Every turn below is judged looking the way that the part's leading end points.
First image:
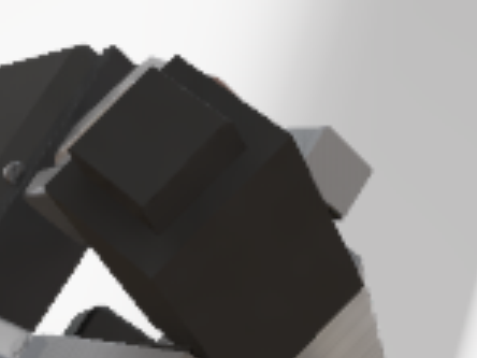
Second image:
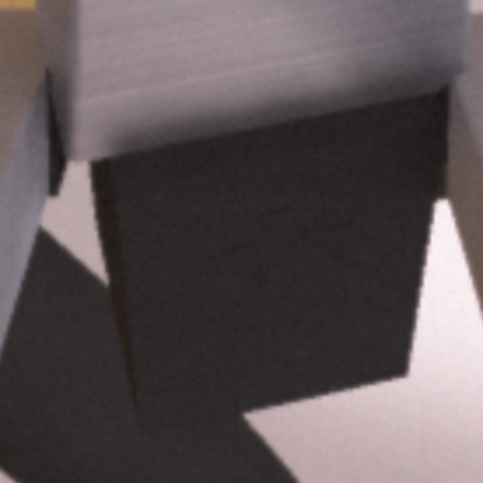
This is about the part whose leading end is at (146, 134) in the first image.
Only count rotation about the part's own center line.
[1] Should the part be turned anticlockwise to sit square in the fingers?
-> no
